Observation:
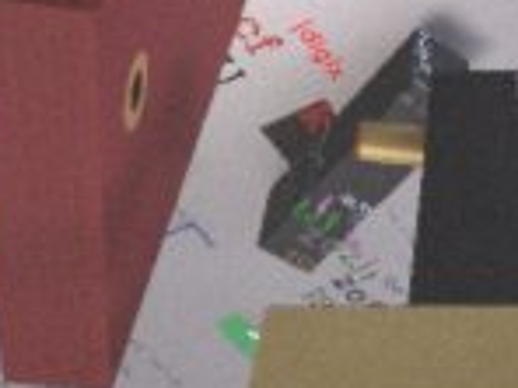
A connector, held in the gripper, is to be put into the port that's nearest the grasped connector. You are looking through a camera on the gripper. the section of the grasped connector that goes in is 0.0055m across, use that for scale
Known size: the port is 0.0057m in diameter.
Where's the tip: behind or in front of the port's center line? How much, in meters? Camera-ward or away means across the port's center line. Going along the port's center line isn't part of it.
0.0064 m behind

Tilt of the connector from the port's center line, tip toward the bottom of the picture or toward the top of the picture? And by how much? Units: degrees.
0 deg
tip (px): x=355, y=138
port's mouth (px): x=136, y=91
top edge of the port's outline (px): x=139, y=70
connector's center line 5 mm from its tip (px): x=390, y=143
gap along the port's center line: 0.0302 m
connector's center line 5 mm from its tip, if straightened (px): x=390, y=143
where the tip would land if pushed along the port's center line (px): x=143, y=112
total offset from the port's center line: 0.0070 m
